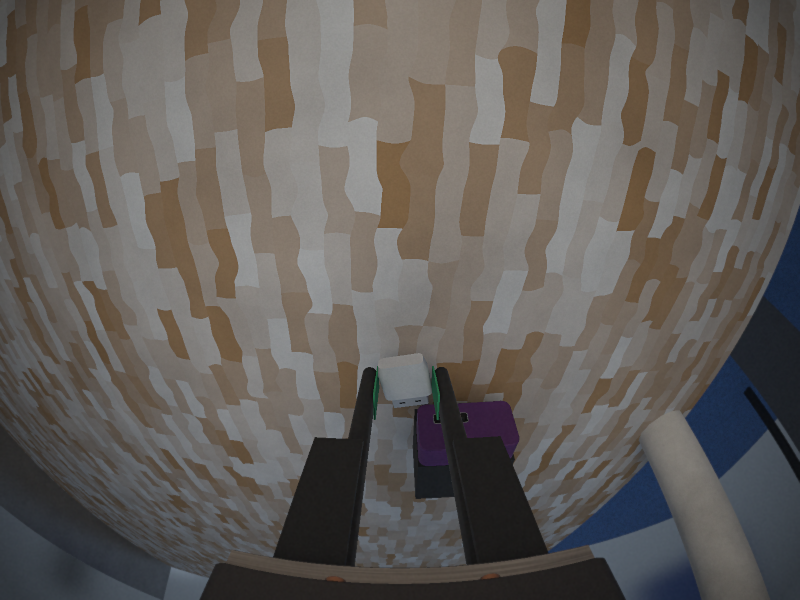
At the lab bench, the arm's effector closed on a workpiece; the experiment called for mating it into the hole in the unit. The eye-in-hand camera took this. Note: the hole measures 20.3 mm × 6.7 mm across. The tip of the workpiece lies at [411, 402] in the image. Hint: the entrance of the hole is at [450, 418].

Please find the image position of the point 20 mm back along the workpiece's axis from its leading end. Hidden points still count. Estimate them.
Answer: [404, 377]
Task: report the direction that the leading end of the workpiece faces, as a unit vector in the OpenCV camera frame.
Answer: [0.19, 0.83, 0.53]
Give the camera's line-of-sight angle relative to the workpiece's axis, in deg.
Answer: 41
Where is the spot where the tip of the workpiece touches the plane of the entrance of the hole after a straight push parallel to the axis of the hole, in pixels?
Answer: [410, 420]
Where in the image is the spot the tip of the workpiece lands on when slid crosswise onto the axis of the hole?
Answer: [453, 399]
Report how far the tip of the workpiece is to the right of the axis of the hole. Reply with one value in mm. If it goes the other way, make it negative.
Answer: -23.7
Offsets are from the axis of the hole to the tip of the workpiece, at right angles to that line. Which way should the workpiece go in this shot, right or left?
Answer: It should go right.
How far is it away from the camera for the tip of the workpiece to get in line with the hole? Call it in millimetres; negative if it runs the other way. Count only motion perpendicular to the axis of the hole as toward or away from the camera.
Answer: 4.7
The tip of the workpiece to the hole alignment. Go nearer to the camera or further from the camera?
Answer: Further
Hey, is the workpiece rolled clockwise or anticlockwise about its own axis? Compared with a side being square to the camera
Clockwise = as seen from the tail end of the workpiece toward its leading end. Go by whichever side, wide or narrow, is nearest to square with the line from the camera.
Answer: Clockwise
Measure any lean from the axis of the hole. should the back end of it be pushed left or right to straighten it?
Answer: right
